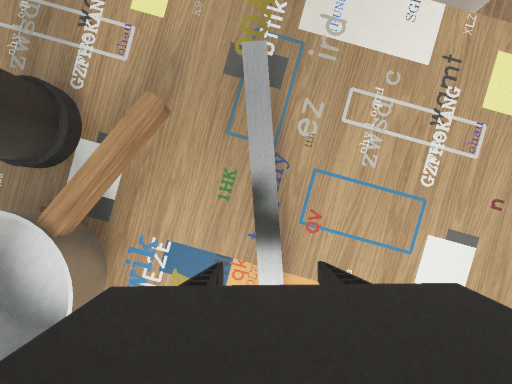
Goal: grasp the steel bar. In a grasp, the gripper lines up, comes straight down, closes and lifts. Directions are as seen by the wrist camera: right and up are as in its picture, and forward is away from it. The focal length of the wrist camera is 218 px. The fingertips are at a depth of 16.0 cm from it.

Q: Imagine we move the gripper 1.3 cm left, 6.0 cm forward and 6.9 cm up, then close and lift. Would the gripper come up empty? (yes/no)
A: no

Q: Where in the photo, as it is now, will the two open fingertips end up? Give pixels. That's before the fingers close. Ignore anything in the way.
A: (219, 181) and (287, 180)

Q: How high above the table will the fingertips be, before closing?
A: 1.3 cm

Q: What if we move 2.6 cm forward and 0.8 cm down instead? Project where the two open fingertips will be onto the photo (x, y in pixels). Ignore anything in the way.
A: (227, 270) and (308, 269)
